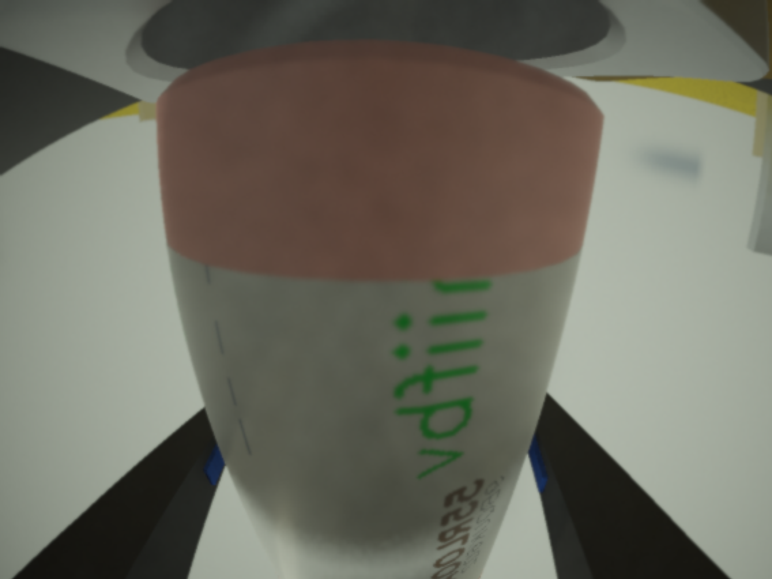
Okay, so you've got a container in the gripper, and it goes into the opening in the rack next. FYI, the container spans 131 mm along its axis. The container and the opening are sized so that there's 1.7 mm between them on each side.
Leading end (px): [381, 83]
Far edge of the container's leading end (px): [381, 98]
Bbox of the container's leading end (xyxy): [172, 39, 589, 107]
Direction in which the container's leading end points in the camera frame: [0.08, -0.88, -0.48]
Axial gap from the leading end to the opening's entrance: 7 mm
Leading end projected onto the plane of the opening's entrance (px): [381, 43]
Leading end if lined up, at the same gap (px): [375, 84]
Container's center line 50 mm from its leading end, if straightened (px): [393, 365]
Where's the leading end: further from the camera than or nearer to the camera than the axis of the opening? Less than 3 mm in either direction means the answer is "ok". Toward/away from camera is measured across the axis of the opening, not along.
ok
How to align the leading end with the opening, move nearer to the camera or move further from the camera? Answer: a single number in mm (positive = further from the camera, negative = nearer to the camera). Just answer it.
1
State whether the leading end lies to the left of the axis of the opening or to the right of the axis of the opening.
Right
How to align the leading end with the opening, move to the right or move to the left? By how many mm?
Left, 1 mm
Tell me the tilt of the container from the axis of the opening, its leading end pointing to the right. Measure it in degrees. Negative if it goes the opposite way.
4
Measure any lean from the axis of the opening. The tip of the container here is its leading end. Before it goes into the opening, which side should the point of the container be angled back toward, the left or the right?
It should be angled back toward the left.
